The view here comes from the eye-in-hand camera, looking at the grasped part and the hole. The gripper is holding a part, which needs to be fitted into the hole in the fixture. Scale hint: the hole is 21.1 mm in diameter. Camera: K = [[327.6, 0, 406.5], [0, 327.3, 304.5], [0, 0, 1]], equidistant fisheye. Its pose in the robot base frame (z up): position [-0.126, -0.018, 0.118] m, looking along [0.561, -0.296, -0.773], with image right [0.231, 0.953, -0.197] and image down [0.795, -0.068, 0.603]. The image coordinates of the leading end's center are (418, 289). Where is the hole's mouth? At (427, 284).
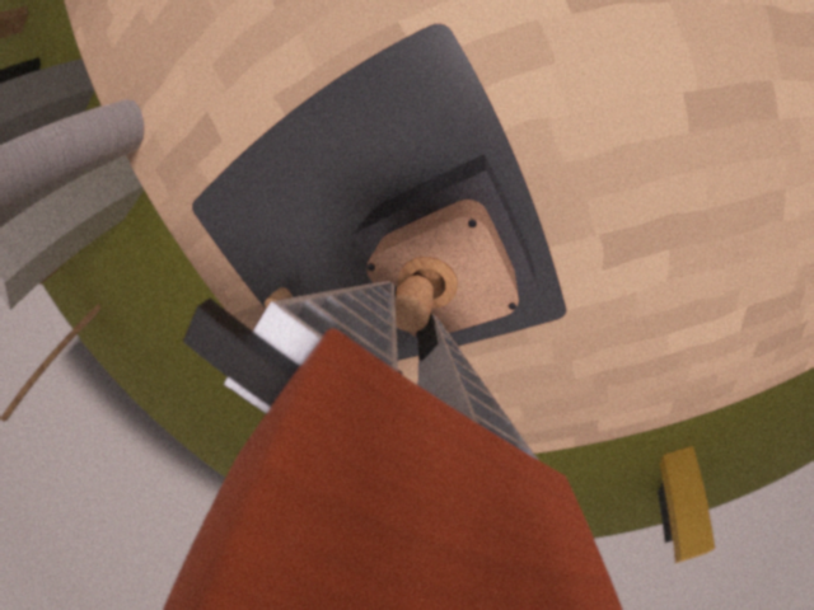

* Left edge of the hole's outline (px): (409, 279)
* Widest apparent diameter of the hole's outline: 37 px
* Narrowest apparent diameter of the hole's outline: 31 px
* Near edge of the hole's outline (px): (431, 269)
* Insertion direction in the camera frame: [0.20, -0.60, 0.77]
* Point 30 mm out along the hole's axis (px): (418, 318)
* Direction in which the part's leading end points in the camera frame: [0.28, -0.57, 0.77]
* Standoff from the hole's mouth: 10 mm
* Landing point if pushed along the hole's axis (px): (421, 279)
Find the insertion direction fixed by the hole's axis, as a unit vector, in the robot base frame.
[0.00, 0.00, -1.00]
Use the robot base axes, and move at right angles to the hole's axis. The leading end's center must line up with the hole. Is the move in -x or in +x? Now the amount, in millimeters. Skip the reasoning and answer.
+x, 4 mm
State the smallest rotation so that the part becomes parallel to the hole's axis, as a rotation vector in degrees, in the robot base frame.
[-4, 2, 0]
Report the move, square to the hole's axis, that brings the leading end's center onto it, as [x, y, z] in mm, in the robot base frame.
[3.8, 2.8, 0.0]
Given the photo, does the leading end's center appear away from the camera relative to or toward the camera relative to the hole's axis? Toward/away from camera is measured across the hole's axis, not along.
Toward
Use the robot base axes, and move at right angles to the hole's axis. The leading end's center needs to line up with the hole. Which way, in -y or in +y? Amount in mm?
+y, 3 mm
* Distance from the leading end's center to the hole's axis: 5 mm
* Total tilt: 5°
